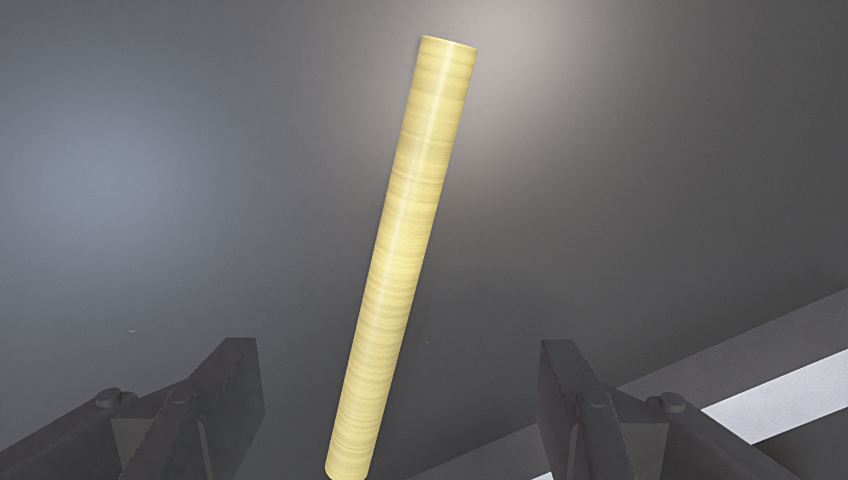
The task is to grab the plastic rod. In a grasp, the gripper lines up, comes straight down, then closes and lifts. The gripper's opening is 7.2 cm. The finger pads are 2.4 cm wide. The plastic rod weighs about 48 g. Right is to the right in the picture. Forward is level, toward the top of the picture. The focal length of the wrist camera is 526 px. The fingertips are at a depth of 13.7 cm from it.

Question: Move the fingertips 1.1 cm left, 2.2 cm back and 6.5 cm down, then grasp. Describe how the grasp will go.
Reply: It slips out of the fingers as they lift.

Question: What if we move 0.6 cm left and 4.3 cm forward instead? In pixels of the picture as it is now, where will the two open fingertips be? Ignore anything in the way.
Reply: (219, 222) and (527, 221)

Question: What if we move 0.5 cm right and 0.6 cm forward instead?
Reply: (278, 357) and (560, 358)

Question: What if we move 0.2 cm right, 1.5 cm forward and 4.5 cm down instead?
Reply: (304, 263) and (521, 263)

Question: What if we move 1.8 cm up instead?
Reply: (235, 424) and (553, 427)

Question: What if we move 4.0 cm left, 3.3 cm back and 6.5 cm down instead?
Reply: (221, 354) and (402, 355)

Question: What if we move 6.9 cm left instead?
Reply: (0, 374) and (271, 376)

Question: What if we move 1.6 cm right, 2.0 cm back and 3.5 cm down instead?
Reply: (345, 372) and (561, 373)
